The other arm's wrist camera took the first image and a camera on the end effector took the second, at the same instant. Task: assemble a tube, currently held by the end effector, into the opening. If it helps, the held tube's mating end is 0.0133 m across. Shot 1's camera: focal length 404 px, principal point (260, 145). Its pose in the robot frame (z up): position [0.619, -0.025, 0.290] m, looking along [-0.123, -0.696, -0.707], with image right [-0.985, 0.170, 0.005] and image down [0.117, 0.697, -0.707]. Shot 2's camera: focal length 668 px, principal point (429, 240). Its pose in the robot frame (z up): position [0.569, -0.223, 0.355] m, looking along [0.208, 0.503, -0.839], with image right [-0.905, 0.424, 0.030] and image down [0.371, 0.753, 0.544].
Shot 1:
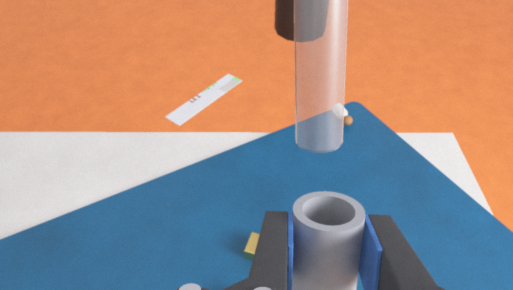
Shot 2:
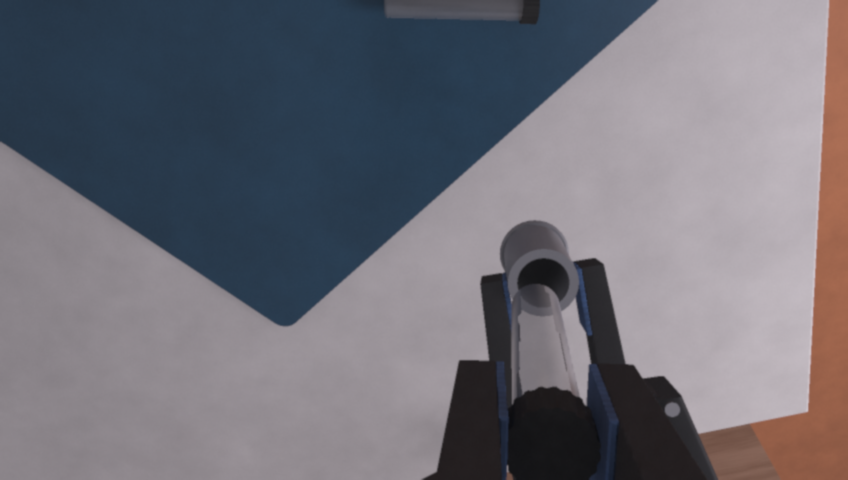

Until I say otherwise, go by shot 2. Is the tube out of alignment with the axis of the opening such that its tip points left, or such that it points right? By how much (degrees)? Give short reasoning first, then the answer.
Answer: Tip at (535, 305)
50 mm back along its center line: (543, 383)
If it were straight, that would be at (554, 383)
The difference has a component of 10.1 px left
At about 4.83 px/mm, that's 10.1 / 4.83 = 2.1 mm
Its back end leans asin(2.1 / 50) = 2° that way, so its tip points right
Answer: Right, 2°

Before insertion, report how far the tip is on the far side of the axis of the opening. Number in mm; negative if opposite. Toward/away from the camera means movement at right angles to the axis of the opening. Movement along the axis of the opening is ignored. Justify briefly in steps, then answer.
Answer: Shot 2: tip at (535, 305), opening at (543, 283)
Shot 1: tip at (318, 144), opening at (328, 209)
Let g be the gap along the axis, d the offset away from shot 2's camera, and s the offset to the right in shot 2
s ≈ -4.0 mm
In shot 2 it looks 5.4 mm out along the axis: 0.31 g + 0.95 d + 0.03 s = 5.4
In shot 1 it looks 18.4 mm out along the axis: 0.84 g - 0.53 d + 0.13 s = 18.4
Solving: g = 21.7 mm, d = -1.3 mm
Answer: -1.3

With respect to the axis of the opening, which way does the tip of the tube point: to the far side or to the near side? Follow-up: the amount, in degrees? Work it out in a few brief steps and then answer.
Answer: If it were straight, the tube would be seen about 19° from end-on
It's seen about 19° from end-on
Its back end leans 19 - 19 = 0°
Answer: 0°
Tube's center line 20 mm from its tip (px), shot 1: (319, 75)
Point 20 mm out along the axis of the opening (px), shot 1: (333, 151)
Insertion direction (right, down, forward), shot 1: [0.01, 0.91, 0.42]
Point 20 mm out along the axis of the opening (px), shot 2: (549, 303)
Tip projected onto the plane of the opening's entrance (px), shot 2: (529, 282)
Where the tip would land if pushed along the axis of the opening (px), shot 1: (315, 207)

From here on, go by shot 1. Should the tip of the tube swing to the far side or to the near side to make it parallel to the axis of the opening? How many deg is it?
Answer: 0°
